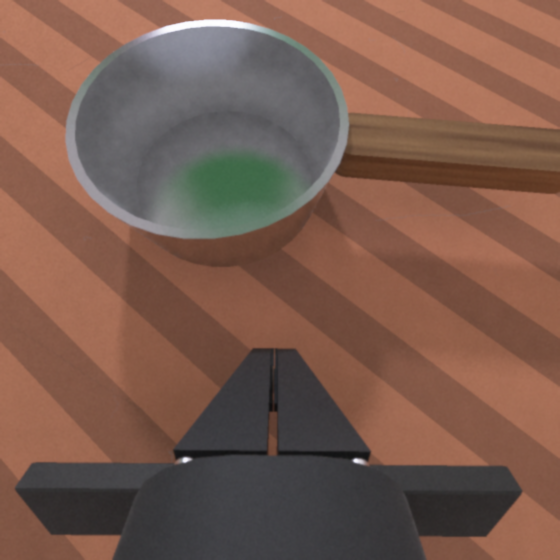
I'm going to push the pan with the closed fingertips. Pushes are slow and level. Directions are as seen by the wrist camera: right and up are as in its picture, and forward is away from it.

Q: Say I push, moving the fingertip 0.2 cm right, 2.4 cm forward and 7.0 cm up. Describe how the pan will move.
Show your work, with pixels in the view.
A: The push goes from [274, 351] to [280, 187].
In the view, it goes mostly up.
The center of mass is at [239, 161].
The push's line passes right of the center of mass.
Pushing up, right of the center of mass, turns it counterclockwise.
Answer: It slides, and turns counterclockwise by about 10° (seen from above).

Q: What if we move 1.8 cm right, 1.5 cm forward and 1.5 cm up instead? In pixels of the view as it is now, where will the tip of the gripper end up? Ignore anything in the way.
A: [317, 308]
